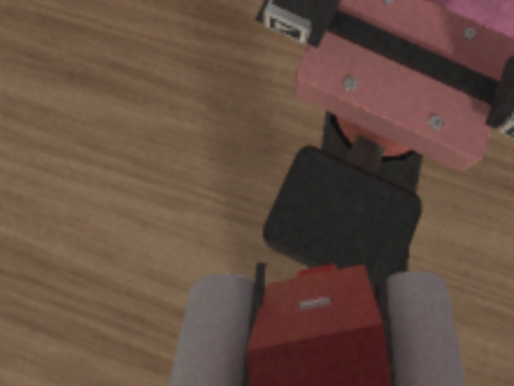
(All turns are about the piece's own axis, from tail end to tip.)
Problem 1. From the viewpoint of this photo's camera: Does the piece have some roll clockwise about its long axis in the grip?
No

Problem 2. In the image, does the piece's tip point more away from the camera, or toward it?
Away

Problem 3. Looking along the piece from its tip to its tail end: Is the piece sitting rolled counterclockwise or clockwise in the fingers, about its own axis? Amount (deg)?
9° clockwise

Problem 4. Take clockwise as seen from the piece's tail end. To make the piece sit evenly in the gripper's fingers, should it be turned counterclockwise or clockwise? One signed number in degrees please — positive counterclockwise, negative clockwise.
-9
